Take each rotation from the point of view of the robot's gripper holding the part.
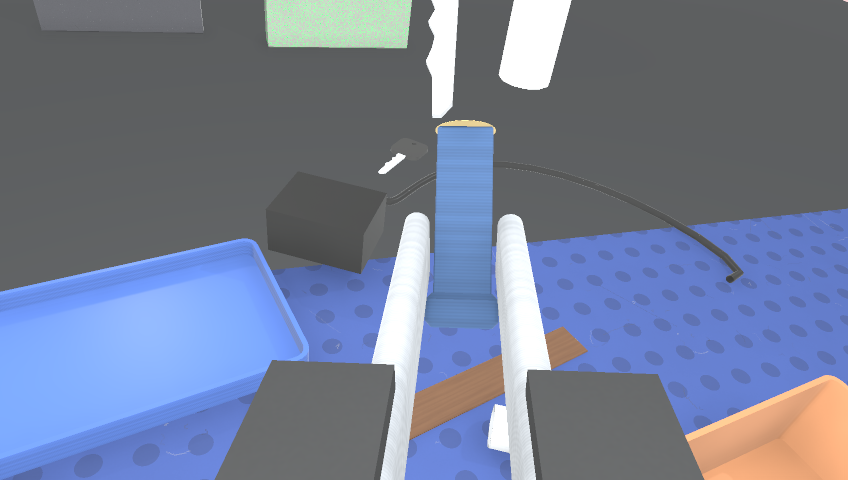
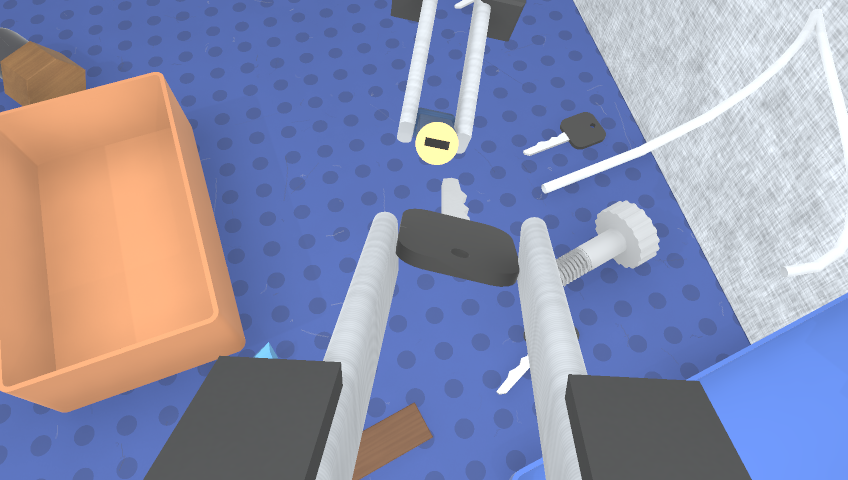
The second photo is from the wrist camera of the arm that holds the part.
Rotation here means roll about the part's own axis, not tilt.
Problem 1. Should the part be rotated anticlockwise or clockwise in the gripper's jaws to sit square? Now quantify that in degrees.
anticlockwise, 13°
